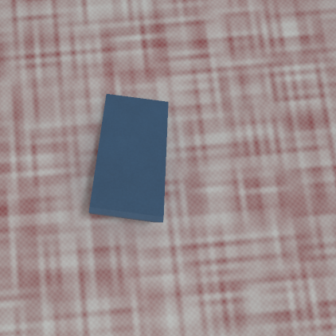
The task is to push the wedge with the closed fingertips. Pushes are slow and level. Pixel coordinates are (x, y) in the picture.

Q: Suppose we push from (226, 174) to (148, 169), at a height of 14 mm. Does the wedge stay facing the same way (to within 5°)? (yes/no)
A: yes
